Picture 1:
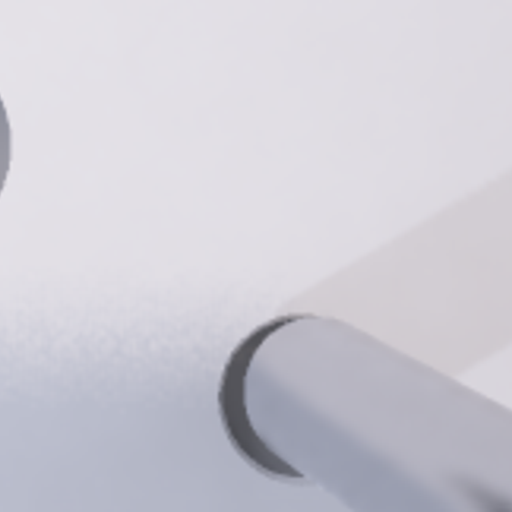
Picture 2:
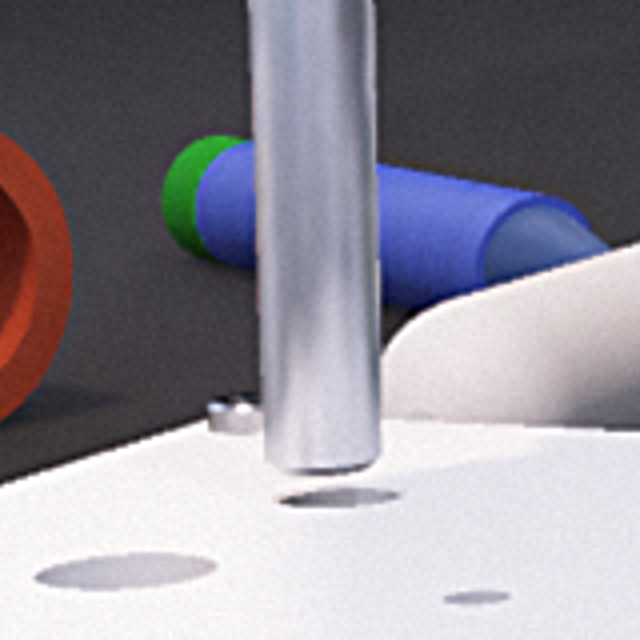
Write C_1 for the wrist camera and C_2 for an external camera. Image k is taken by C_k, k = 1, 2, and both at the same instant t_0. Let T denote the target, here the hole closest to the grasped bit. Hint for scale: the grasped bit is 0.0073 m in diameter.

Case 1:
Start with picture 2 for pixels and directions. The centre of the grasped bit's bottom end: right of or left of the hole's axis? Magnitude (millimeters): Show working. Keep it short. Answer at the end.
Leading end at (323, 469), hole at (339, 495)
Gap along the axis ≈ 1.7 mm
Pushed straight in, it lands at (324, 496)
Its miss has a component of 15.0 px left
Scale that way ≈ 16.39 px/mm
Offset = 15.0 / 16.39 = 0.9 mm
Final answer: left, 0.9 mm
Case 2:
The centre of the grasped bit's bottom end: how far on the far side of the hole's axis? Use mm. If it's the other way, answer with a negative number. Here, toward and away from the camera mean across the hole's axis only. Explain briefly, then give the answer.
Picture 2: leading end at (323, 469), hole at (339, 495)
Picture 1: leading end at (313, 389), hole at (302, 399)
Let g be the gap along the axis, d the offset away from picture 2's camera, and s the offset to the right in picture 2
s ≈ -0.9 mm
In picture 2 it looks 1.6 mm out along the axis: 0.98 g + 0.18 d = 1.6
In picture 1 it looks 0.2 mm out along the axis: 0.43 g + 0.77 d + 0.48 s = 0.2
Solving: g = 1.7 mm, d = -0.1 mm
Final answer: -0.1
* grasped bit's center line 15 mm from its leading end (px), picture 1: (462, 482)
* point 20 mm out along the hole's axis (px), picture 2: (327, 158)
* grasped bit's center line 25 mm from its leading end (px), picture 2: (311, 43)
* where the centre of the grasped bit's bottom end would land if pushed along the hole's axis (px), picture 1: (299, 380)
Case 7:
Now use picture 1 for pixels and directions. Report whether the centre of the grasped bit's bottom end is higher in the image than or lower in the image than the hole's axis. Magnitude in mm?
higher, 0.9 mm
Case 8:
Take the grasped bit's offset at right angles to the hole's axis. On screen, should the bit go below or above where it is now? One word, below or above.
below
